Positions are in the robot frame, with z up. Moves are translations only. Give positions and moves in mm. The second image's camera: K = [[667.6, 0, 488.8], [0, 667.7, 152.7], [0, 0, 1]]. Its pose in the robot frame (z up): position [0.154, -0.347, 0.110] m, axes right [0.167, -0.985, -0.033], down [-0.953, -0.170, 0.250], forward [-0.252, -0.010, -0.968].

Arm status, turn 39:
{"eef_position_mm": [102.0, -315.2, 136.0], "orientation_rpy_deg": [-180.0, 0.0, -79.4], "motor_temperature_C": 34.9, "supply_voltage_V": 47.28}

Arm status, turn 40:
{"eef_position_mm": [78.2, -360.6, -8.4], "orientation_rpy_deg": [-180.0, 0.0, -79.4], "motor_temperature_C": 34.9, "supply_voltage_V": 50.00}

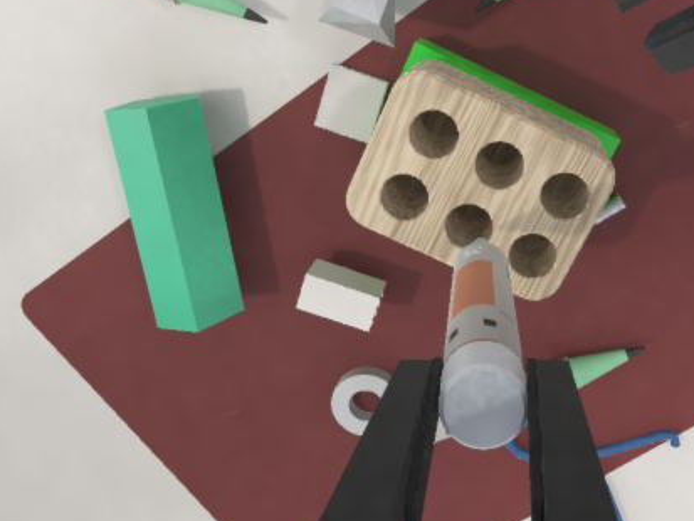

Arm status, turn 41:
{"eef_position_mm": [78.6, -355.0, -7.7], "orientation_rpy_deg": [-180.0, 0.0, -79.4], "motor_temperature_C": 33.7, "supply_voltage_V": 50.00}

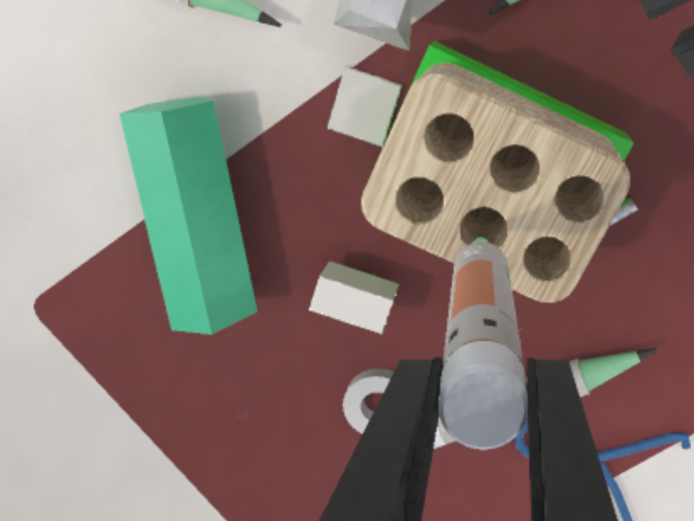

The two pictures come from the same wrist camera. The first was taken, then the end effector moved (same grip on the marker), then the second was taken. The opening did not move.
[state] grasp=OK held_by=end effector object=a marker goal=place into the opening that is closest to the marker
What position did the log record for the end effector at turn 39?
[102.0, -315.2, 136.0]
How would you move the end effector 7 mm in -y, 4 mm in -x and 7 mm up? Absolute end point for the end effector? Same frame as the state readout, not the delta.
[74.6, -362.0, -0.7]
